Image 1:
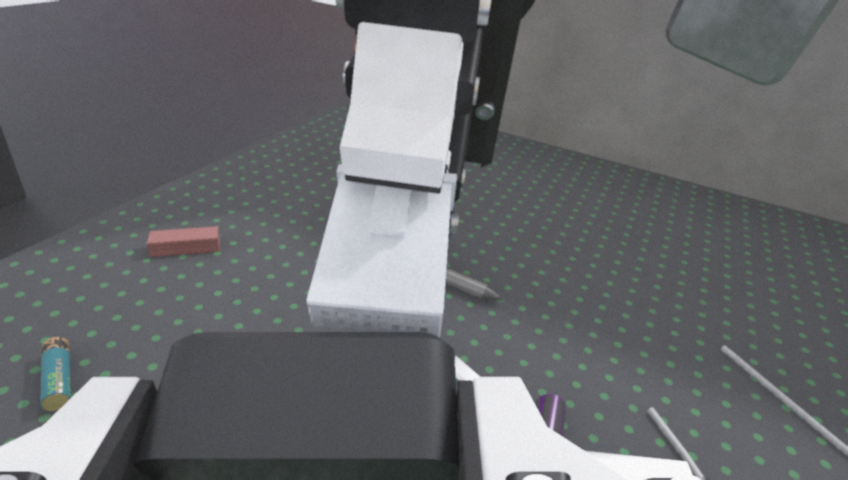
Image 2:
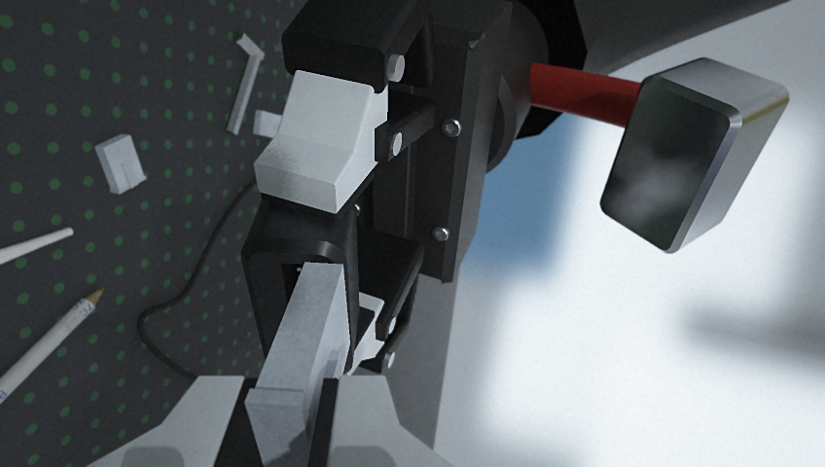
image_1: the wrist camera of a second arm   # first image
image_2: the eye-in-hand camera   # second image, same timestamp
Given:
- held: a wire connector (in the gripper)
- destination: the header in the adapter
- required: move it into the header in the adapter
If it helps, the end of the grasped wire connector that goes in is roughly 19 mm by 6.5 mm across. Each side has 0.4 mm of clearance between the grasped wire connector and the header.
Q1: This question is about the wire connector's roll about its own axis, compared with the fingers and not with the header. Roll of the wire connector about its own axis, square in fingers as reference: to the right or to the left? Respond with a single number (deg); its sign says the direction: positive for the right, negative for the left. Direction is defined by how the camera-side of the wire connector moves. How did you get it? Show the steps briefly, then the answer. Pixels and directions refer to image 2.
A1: Across its tip, its midline runs from (311, 302) to (347, 304)
Square in the fingers, that would run from (311, 302) to (347, 304)
So it's rolled about 0°
Answer: 0
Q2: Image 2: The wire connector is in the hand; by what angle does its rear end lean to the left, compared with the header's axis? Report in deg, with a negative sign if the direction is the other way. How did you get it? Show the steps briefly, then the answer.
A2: Tip at (329, 303)
20 mm back along its center line: (300, 397)
If it were straight, that would be at (310, 404)
The difference has a component of 11.1 px to the left
At about 6.85 px/mm, that's 11.1 / 6.85 = 1.6 mm
Its rear end leans asin(1.6 / 20) = 5° that way, so its tip points to the right
Answer: 5
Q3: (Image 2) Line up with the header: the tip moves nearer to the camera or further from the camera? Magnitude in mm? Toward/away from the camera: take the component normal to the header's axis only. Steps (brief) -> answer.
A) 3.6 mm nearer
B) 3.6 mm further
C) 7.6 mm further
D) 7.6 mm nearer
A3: Image 2: tip at (329, 303), header at (306, 302)
Image 1: tip at (375, 321), header at (358, 350)
Let g be the gap along the axis, d the offset away from image 2's camera, and s the offset to the right in image 2
s ≈ 4.0 mm
In image 2 it looks -0.6 mm out along the axis: 0.76 g + 0.65 d - 0.02 s = -0.6
In image 1 it looks 2.0 mm across the axis (right is positive): -0.94 d - 0.34 s = 2.0
Solving: g = 2.4 mm, d = -3.6 mm
Answer: B
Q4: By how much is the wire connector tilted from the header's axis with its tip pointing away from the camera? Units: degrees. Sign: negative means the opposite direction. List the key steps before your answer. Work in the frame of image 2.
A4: If it were straight, the wire connector would be seen about 49° from end-on
It's seen about 45° from end-on
Its rear end leans 49 - 45 = 4° nearer to the camera, so its tip points further from the camera
Answer: 4
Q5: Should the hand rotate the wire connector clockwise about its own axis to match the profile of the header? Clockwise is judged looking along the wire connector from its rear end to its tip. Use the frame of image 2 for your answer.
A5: Yes
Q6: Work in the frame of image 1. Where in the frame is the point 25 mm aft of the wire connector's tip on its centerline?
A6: (395, 198)
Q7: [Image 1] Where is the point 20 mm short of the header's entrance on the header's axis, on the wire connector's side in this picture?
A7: (367, 241)
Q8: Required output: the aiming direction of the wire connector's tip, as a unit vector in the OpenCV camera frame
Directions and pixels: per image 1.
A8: [-0.08, 0.76, -0.65]
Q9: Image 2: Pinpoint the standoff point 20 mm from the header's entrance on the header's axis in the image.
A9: (284, 399)
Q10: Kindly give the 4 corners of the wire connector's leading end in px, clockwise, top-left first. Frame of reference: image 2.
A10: (305, 261), (343, 263), (350, 341), (316, 339)
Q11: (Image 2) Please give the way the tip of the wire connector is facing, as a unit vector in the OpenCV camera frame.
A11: [0.08, -0.58, 0.81]
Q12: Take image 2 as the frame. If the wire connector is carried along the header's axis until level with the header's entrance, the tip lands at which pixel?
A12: (331, 294)
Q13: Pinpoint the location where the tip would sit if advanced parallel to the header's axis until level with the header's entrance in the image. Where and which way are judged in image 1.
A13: (374, 336)
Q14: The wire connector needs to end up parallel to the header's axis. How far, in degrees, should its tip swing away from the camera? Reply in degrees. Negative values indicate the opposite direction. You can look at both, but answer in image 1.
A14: 3
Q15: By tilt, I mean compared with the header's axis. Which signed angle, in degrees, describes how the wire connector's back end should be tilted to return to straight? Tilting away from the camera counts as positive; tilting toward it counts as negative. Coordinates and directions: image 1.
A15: -3°
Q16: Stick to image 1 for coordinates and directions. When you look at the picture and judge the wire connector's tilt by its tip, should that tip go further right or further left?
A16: The tip should go further right.
